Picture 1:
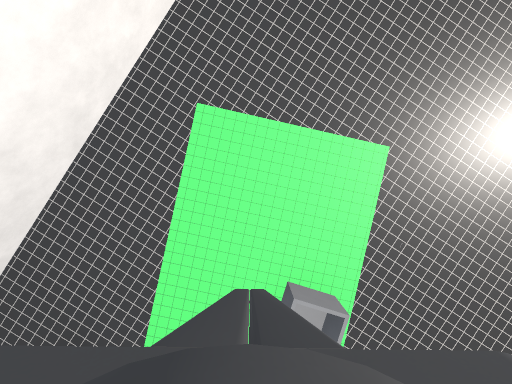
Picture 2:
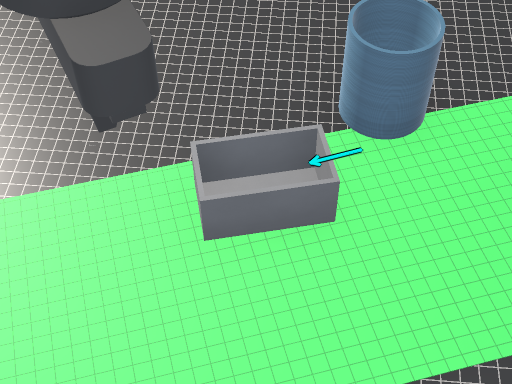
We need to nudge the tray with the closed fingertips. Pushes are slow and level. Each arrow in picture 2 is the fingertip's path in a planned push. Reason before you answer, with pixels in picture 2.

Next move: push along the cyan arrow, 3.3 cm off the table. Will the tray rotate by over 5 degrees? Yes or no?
Center of mass: [263, 185]
Path: [360, 149] to [310, 162]
The line of the push goes through the center of mass.
That leaves almost no lever to turn it.
Answer: No
